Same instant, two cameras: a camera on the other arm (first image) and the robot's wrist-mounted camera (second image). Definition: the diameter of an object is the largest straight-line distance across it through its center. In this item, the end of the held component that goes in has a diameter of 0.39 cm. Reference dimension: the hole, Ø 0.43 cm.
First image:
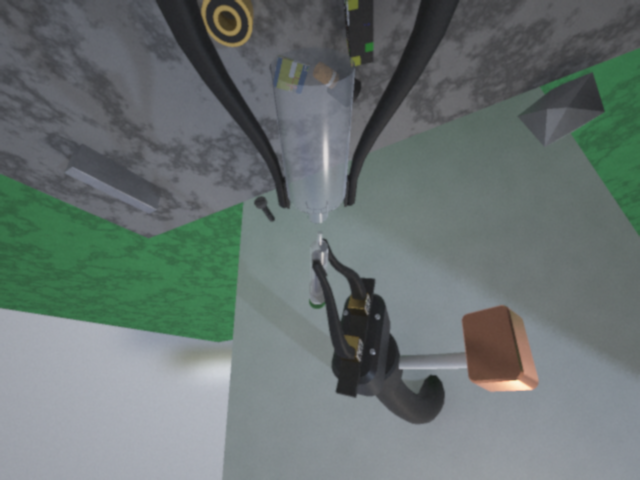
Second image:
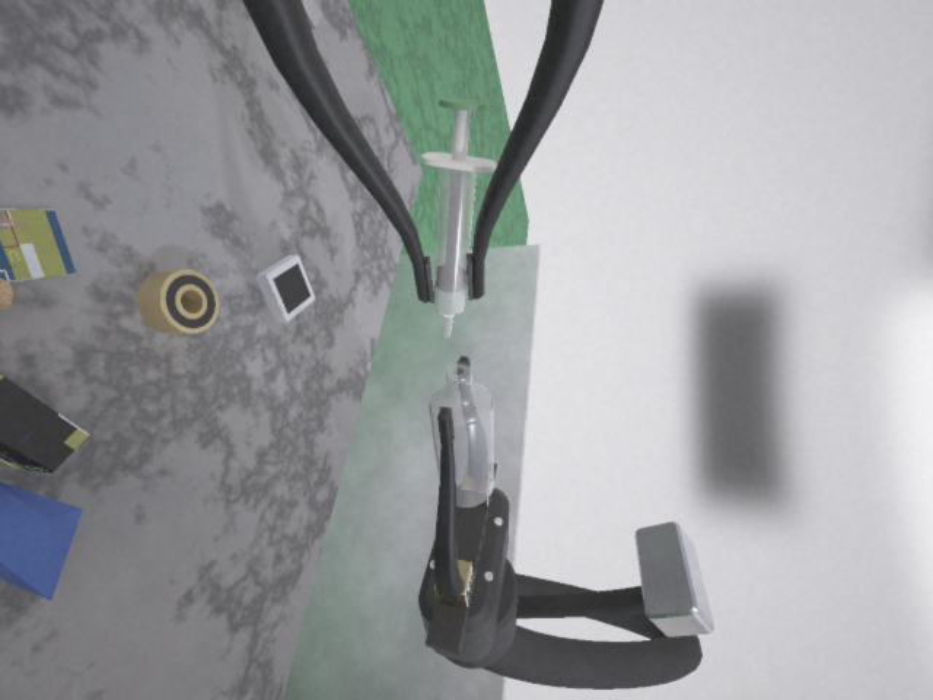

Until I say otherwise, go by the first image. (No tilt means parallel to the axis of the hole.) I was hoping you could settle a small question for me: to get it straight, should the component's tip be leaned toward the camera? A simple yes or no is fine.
Yes

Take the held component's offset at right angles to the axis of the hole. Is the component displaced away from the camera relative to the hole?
Yes

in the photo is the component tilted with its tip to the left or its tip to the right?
right

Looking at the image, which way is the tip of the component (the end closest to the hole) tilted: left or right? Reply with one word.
right

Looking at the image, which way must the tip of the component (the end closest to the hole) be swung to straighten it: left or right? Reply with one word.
left

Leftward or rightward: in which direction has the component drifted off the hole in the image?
Rightward

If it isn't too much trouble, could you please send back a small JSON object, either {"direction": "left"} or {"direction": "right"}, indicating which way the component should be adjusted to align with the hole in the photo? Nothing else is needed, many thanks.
{"direction": "left"}

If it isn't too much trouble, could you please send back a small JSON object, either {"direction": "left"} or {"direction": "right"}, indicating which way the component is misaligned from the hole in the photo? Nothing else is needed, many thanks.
{"direction": "right"}
